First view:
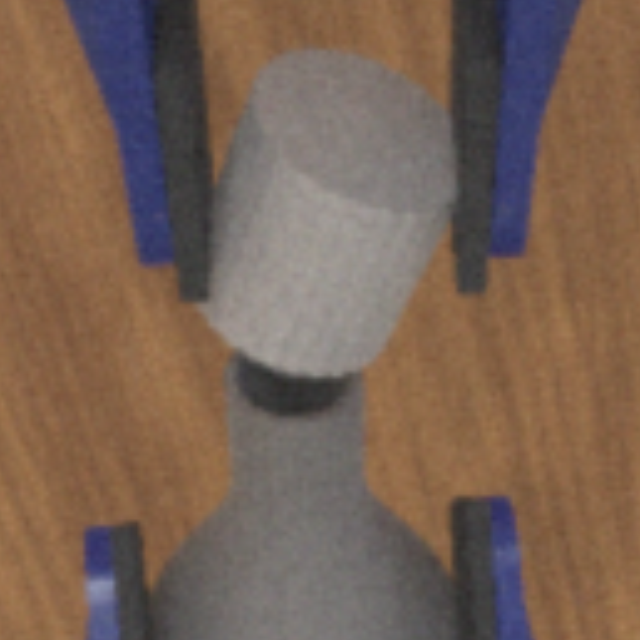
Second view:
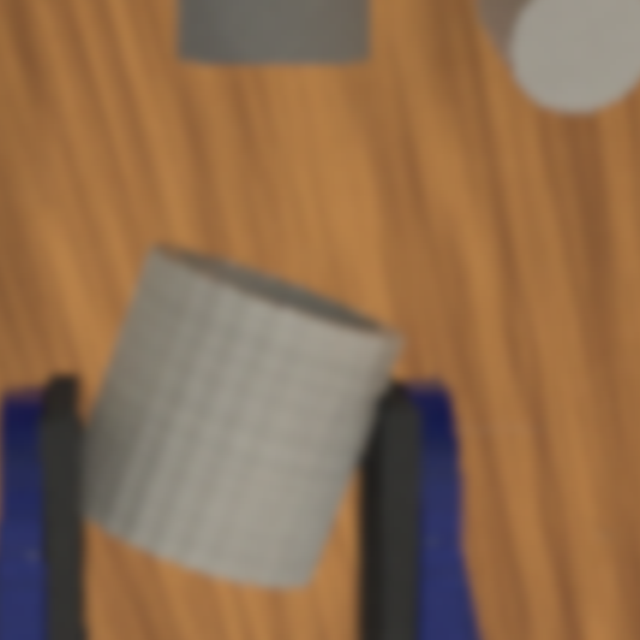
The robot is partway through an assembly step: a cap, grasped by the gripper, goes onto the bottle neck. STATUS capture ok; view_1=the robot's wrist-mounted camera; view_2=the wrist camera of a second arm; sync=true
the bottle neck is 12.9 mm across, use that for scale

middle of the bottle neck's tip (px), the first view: (293, 373)
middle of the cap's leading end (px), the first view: (289, 296)
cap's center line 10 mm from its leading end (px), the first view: (330, 204)
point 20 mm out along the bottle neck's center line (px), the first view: (286, 197)
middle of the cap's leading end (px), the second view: (278, 291)
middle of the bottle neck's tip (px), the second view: (273, 62)
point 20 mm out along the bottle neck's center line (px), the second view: (273, 358)
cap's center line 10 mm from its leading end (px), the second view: (225, 432)
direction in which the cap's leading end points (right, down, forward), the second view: [0.35, -0.92, -0.18]
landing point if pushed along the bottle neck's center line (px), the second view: (278, 64)
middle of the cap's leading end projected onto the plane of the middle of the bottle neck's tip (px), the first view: (294, 420)

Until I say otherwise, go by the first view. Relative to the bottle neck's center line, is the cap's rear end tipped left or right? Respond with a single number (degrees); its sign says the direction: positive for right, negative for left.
20

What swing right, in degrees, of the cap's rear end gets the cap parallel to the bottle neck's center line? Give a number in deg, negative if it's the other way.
-20

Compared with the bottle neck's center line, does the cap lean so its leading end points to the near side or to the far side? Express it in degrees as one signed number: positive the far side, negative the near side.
0

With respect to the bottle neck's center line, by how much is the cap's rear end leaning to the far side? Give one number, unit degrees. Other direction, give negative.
0

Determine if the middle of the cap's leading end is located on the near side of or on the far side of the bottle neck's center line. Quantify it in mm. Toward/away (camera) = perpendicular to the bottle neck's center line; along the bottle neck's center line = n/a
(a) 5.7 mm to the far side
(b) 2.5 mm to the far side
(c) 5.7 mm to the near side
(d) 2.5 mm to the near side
c

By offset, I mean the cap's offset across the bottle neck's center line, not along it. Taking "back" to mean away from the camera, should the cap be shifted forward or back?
back

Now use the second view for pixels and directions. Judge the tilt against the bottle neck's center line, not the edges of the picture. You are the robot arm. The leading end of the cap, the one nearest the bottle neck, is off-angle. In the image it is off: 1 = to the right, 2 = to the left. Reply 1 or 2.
1

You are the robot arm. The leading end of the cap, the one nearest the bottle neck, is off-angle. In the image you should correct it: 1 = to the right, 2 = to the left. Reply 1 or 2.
2
